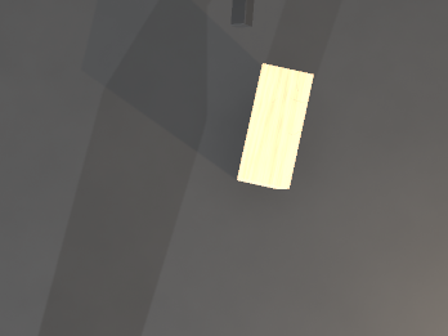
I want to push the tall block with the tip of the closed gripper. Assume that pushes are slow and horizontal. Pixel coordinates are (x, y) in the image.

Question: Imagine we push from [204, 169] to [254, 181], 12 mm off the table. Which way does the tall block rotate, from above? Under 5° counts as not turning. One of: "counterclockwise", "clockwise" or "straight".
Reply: counterclockwise
